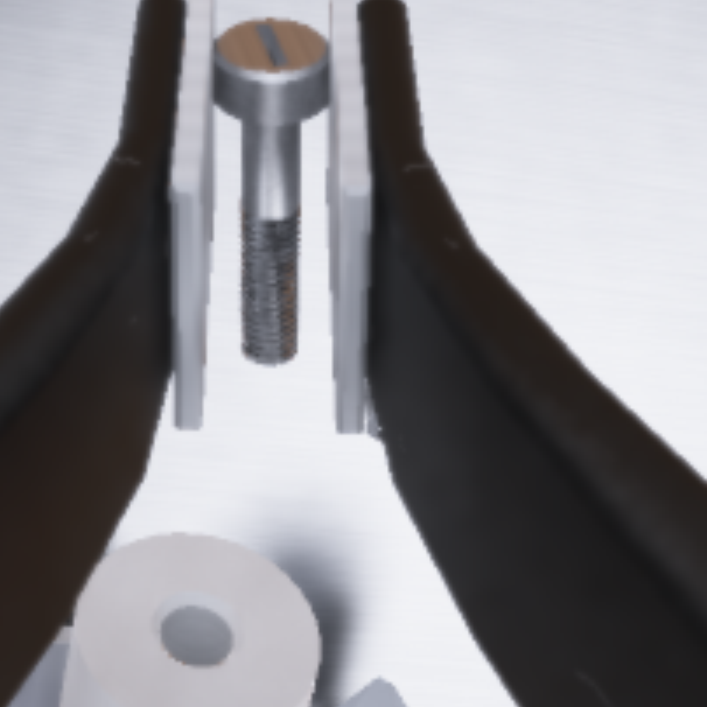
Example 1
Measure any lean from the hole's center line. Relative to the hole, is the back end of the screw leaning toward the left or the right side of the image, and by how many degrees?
Toward the left side, 9 degrees

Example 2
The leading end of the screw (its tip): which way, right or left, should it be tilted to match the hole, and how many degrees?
Left, 9°

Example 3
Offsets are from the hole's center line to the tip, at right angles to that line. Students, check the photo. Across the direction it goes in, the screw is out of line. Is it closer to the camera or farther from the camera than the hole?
Farther

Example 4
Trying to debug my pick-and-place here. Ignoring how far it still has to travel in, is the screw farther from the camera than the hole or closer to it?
Farther

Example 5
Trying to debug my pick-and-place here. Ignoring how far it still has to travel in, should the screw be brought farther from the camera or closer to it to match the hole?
Closer

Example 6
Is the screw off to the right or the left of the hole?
It's off to the right.
